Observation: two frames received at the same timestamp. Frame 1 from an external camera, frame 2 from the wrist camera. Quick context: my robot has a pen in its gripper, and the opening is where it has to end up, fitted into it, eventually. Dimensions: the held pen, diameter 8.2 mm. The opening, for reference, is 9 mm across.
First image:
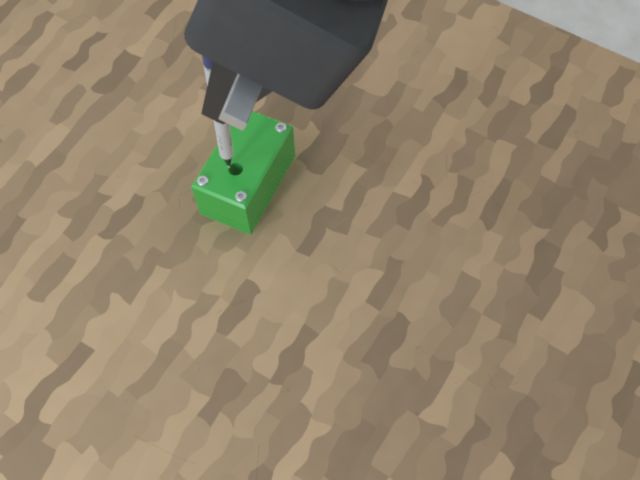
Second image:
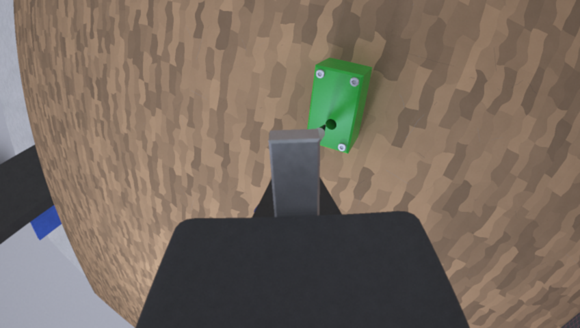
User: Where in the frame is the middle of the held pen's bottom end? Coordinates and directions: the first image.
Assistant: [229, 167]

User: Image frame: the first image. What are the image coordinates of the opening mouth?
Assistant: [235, 169]

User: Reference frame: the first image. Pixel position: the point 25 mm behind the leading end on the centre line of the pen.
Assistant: [225, 146]

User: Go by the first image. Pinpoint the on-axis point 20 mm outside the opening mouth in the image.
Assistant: [231, 151]

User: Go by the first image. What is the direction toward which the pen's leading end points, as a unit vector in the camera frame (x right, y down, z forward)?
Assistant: [-0.03, 0.41, 0.91]

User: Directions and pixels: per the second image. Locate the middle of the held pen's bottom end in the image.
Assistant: [325, 123]

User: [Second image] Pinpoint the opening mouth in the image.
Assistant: [331, 124]

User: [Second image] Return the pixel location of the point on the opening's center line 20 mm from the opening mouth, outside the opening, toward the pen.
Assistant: [322, 134]

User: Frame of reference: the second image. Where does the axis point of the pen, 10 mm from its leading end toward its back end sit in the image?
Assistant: [322, 128]

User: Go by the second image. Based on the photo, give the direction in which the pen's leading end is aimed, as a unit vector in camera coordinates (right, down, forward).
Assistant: [0.36, -0.48, 0.80]

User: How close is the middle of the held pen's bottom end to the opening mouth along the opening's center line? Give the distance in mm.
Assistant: 0 mm

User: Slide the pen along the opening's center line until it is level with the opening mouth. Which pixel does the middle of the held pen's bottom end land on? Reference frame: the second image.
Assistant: [325, 123]

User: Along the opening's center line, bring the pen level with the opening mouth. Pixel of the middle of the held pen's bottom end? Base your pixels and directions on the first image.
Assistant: [229, 167]

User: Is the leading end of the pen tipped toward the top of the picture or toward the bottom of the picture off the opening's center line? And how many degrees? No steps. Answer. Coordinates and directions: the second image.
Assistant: 1.2 degrees up

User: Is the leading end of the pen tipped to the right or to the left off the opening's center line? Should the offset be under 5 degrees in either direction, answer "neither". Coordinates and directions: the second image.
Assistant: neither

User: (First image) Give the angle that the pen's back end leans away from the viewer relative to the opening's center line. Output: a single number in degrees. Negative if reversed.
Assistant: -2.6

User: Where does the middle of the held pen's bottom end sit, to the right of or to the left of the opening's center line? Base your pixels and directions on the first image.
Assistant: left

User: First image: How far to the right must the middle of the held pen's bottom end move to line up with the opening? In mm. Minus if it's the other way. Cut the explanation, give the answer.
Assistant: 4
